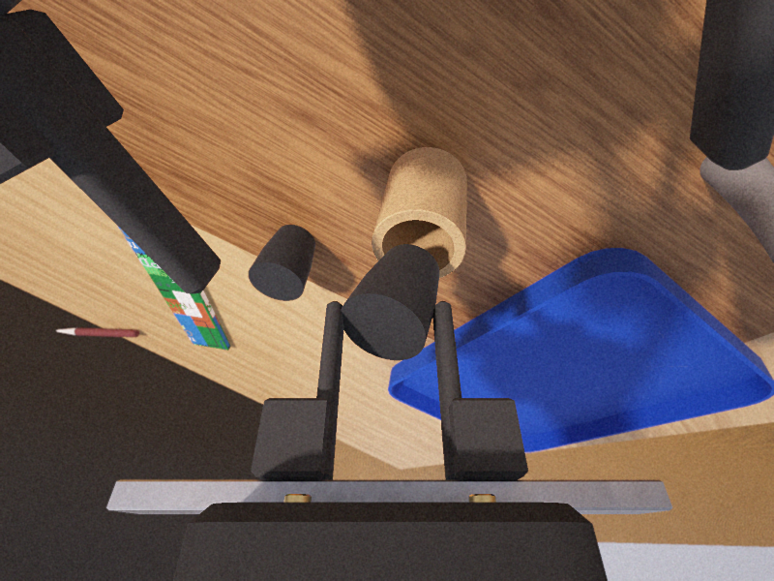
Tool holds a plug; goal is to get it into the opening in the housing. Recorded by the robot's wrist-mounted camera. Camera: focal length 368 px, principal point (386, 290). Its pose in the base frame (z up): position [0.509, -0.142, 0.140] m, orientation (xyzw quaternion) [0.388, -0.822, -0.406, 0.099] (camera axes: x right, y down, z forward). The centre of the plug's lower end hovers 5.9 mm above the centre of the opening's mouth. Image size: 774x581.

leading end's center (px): (411, 269)
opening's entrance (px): (417, 249)
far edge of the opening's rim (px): (413, 273)
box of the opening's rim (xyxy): [382, 219, 454, 274]
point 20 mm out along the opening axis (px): (411, 290)
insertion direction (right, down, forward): [0.15, -0.74, 0.65]
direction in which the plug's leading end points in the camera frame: [0.33, -0.61, 0.72]
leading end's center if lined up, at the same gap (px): (416, 260)
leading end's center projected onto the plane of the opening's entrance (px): (412, 257)
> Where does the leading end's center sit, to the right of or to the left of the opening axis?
left
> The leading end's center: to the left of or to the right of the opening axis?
left
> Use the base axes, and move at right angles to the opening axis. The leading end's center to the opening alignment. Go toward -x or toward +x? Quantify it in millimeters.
+x, 2 mm
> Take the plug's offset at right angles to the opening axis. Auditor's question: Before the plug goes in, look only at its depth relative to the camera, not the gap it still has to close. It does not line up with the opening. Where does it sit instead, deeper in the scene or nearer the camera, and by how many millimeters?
Deeper in the scene, 5 mm
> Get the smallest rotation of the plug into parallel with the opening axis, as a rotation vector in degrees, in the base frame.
[2, -13, 0]
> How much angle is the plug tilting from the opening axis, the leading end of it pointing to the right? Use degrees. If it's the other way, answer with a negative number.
+10.8
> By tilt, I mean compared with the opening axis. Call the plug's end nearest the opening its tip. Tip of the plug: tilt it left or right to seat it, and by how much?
Left by 10.8°
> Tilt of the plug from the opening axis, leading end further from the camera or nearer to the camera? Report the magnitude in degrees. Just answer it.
further, 7.5°
